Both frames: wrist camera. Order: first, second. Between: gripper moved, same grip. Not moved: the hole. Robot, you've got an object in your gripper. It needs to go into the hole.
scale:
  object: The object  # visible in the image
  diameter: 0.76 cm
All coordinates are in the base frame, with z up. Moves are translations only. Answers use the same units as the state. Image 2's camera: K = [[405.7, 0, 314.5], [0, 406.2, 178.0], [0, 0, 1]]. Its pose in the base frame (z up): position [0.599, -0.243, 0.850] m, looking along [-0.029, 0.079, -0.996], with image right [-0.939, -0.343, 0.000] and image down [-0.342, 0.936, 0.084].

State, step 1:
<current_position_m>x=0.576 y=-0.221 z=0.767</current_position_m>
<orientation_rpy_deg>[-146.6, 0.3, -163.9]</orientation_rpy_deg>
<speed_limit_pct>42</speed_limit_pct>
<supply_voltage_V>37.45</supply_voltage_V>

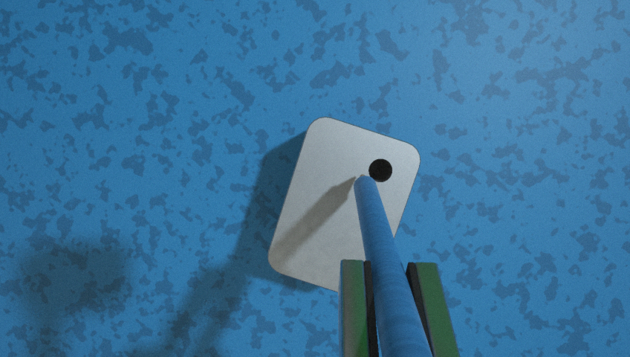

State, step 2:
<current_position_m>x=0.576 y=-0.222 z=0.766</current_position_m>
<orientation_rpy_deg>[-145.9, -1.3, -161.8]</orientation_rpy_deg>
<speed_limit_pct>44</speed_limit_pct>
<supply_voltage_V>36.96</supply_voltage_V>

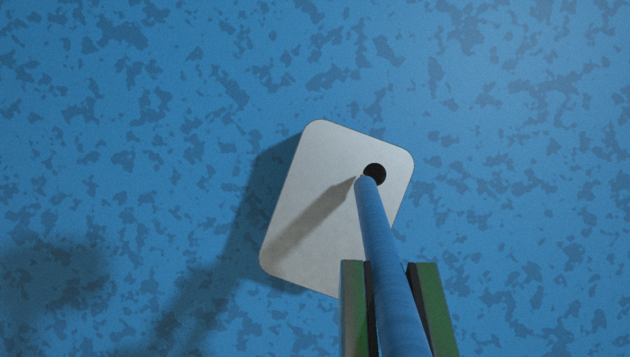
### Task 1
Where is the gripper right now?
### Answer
x=0.576 y=-0.222 z=0.766

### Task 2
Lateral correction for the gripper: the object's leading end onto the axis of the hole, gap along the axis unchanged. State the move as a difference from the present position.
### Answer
x=-0.005 y=-0.002 z=0.000

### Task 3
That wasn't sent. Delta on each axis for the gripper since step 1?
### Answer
x=0.000 y=-0.001 z=-0.001

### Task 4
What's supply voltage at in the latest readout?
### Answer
36.96 V
